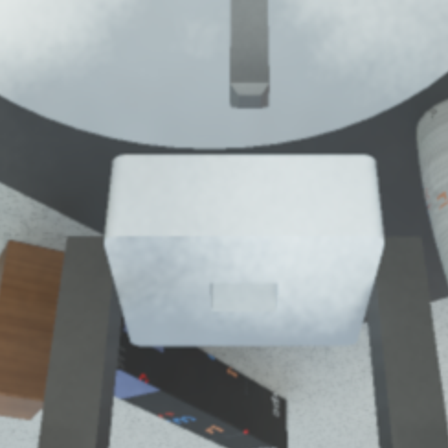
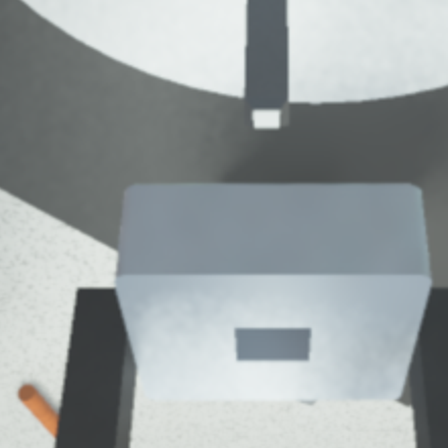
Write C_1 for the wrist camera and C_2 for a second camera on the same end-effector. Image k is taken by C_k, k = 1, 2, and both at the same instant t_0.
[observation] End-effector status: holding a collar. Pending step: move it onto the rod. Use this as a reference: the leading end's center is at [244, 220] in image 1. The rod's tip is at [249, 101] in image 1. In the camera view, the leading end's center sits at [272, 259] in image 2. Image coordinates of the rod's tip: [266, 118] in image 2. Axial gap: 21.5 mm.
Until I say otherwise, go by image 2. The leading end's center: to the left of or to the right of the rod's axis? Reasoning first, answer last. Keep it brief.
Leading end at [272, 259], rod at [266, 118]
Gap along the axis ≈ 21.5 mm
Pushed straight on, it lands at [272, 123]
Its miss has a component of 6.2 px to the right
Scale that way ≈ 7.31 px/mm
Offset = 6.2 / 7.31 = 0.8 mm
Answer: Right

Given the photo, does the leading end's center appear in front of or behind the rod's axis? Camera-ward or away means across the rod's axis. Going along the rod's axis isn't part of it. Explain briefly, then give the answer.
Image 2: leading end at [272, 259], rod at [266, 118]
Image 1: leading end at [244, 220], rod at [249, 101]
Let g be the gap along the axis, d the offset away from image 2's camera, and s the offset to the right in image 2
s ≈ 0.8 mm
In image 2 it looks 17.3 mm out along the axis: 0.78 g + 0.63 d = 17.3
In image 1 it looks 16.4 mm out along the axis: 0.79 g - 0.61 d - 0.01 s = 16.4
Solving: g = 21.5 mm, d = 0.9 mm
Answer: Behind

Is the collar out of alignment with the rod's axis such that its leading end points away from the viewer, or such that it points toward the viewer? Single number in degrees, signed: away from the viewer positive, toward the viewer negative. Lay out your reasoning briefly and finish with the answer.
Leading end at [272, 259]
10 mm back along its center line: [272, 333]
If it were straight, that would be at [272, 333]
The difference has a component of 0.0 px away from the viewer
At about 3.81 px/mm, that's 0.0 / 3.81 = 0.0 mm
Its rear end leans asin(0.0 / 10) = 0° that way
Answer: 0

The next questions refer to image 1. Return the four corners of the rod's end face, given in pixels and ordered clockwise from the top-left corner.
[238, 95], [260, 95], [260, 108], [238, 108]

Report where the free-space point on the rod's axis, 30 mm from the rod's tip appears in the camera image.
[250, 279]

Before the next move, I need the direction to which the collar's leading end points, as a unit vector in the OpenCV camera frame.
[0.00, -0.80, 0.60]

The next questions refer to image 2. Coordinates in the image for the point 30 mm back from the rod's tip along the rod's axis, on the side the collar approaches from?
[265, 318]

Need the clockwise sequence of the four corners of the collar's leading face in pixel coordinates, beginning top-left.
[122, 182], [422, 182], [392, 320], [153, 319]

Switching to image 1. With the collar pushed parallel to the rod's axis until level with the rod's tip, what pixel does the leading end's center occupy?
[244, 98]
